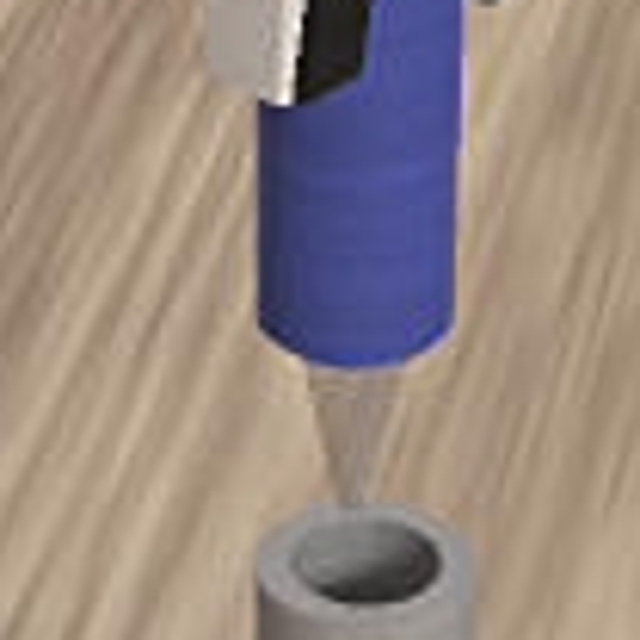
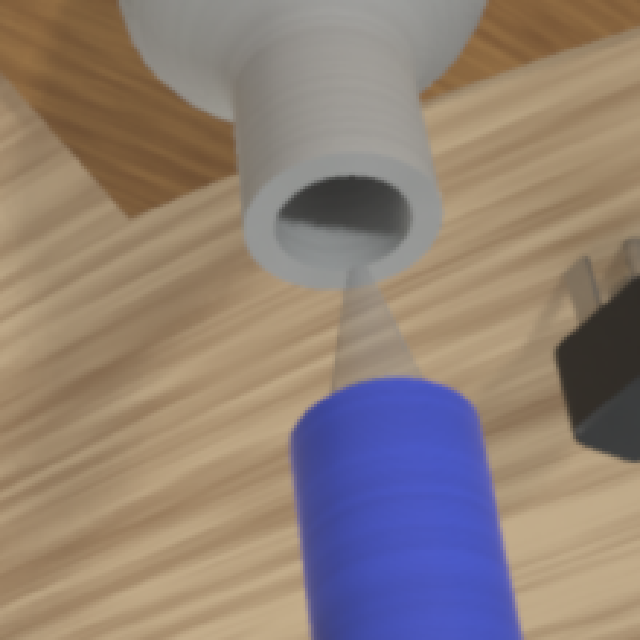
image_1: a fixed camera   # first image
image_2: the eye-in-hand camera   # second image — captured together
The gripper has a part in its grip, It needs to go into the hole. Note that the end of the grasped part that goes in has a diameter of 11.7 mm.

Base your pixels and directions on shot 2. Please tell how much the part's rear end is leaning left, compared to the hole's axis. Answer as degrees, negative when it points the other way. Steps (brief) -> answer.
Leading end at [358, 272]
30 mm back along its center line: [395, 507]
If it were straight, that would be at [395, 508]
The difference has a component of 0.1 px left
At about 10.61 px/mm, that's 0.1 / 10.61 = 0.0 mm
Its rear end leans asin(0.0 / 30) = 0° that way
Final answer: 0
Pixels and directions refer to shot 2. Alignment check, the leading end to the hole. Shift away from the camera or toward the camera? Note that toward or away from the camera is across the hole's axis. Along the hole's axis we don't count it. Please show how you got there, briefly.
Shot 2: leading end at [358, 272], hole at [343, 224]
Shot 1: leading end at [351, 507], hole at [365, 561]
Let g be the gap along the axis, d the offset away from shot 2's camera, and s the offset to the right in shot 2
s ≈ 0.7 mm
In shot 2 it looks 5.4 mm out along the axis: 0.72 g + 0.69 d = 5.4
In shot 1 it looks -1.5 mm across the axis (right is positive): -0.84 d - 0.55 s = -1.5
Solving: g = 6.2 mm, d = 1.3 mm
Final answer: toward
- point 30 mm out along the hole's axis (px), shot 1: [370, 294]
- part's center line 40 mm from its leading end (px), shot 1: [357, 141]
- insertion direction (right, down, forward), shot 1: [0.02, 0.83, 0.55]
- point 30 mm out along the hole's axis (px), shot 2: [378, 448]
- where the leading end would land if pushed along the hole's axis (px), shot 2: [351, 231]
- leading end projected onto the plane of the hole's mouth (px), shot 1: [350, 560]
